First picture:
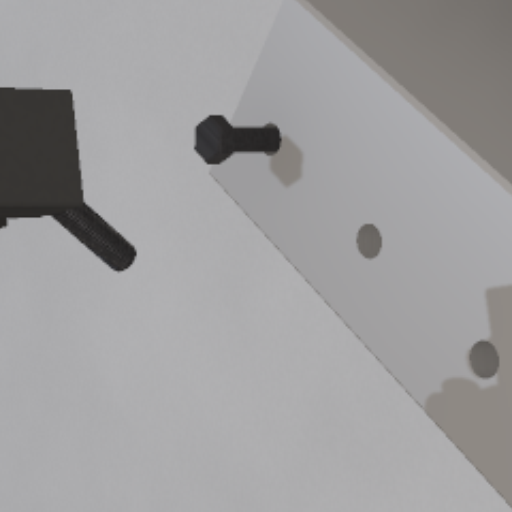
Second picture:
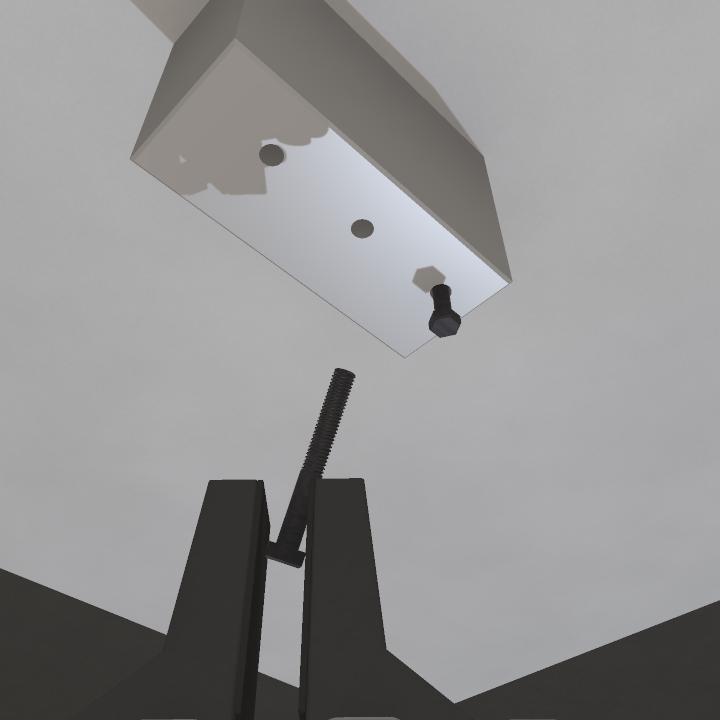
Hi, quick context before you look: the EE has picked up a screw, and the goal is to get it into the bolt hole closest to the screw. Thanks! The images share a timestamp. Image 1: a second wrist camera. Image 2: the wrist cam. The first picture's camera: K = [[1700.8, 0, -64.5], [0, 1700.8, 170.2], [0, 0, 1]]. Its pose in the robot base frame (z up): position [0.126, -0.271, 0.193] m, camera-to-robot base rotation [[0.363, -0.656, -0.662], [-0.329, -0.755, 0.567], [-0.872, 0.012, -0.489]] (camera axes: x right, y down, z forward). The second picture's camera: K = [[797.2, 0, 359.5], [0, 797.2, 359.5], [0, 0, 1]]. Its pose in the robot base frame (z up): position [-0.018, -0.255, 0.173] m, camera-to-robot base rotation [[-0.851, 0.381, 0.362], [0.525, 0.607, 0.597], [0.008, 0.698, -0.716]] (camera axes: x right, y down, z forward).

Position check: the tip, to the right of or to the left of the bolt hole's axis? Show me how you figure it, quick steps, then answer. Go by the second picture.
Tip at [345, 372], bolt hole at [362, 228]
Gap along the axis ≈ 33.3 mm
Pushed straight in, it lands at [346, 224]
Its miss has a component of 16.0 px left
Scale that way ≈ 6.24 px/mm
Offset = 16.0 / 6.24 = 2.6 mm
So: Left

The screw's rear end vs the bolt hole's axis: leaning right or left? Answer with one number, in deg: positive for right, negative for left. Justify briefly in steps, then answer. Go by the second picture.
Tip at [345, 372]
20 mm back along its center line: [295, 521]
If it were straight, that would be at [344, 498]
The difference has a component of 52.5 px left
At about 8.5 px/mm, that's 52.5 / 8.5 = 6.2 mm
Its rear end leans asin(6.2 / 20) = 18° that way, so its tip points right
So: -18

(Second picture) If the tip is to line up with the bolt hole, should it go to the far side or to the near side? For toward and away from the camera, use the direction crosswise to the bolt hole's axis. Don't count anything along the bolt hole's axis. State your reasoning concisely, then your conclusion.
The second picture: tip at [345, 372], bolt hole at [362, 228]
The first picture: tip at [123, 258], bolt hole at [369, 241]
Let g be the gap along the axis, d the offset away from the second picture's camera, and s the offset to the right in the second picture
s ≈ -2.6 mm
In the second picture it looks 18.3 mm out along the axis: 0.57 g + 0.82 d + 0.01 s = 18.3
In the first picture it looks 0.6 mm across the axis (down is positive): -1.0 d + 0.09 s = 0.6
Solving: g = 33.4 mm, d = -0.8 mm
So: Far side

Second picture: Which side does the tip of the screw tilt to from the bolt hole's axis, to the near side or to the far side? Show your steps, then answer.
If it were straight, the screw would be seen about 45° from end-on
It's seen about 76° from end-on
Its rear end leans 76 - 45 = 31° to the far side, so its tip points to the near side
So: Near side

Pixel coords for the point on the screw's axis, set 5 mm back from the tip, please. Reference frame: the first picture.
[94, 232]

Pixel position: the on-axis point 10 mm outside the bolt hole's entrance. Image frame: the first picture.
[295, 244]

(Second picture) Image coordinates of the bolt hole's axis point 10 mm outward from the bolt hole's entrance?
[363, 267]

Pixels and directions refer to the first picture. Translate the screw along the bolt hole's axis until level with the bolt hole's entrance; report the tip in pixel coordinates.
[387, 246]

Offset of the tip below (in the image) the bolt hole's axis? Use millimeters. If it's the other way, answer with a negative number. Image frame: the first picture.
0.6

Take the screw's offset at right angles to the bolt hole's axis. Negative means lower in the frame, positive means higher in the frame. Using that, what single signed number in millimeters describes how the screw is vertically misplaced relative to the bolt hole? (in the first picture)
-0.6 mm

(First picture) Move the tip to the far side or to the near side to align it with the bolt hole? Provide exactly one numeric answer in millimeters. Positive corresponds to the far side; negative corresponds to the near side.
2.6

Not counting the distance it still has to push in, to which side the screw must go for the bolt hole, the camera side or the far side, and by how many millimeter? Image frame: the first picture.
To the far side, 2.6 mm.
